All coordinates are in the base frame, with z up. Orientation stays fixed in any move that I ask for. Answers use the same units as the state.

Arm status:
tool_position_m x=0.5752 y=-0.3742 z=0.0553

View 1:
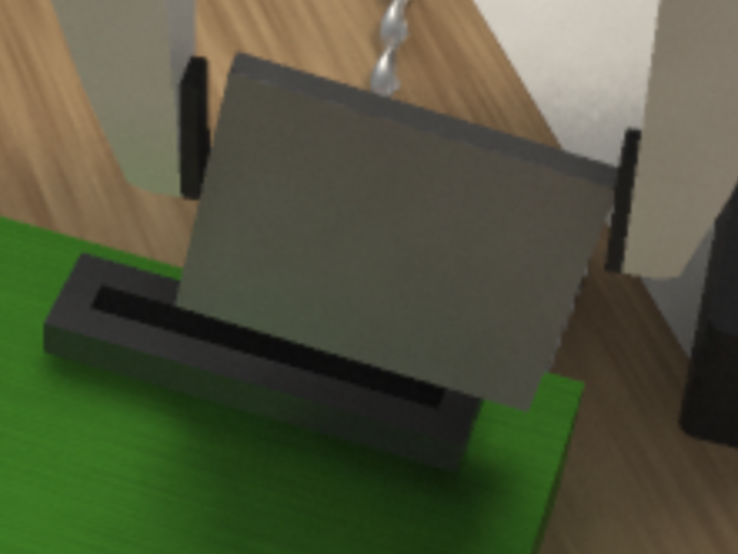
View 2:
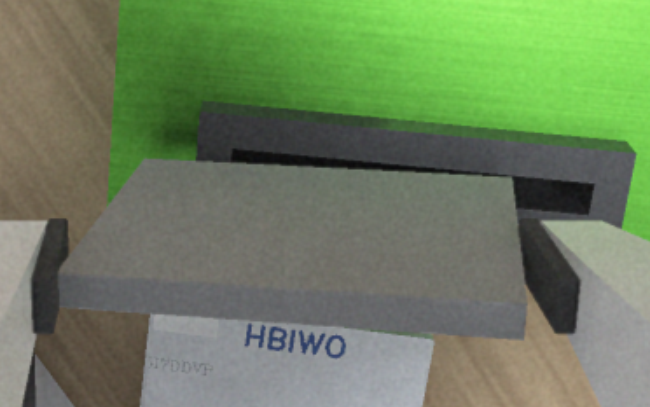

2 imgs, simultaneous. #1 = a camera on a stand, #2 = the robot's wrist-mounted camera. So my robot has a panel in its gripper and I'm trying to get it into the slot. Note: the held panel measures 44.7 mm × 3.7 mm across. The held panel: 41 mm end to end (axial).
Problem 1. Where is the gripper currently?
x=0.5752 y=-0.3742 z=0.0553
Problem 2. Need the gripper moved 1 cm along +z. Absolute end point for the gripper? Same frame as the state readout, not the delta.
x=0.5752 y=-0.3742 z=0.0653
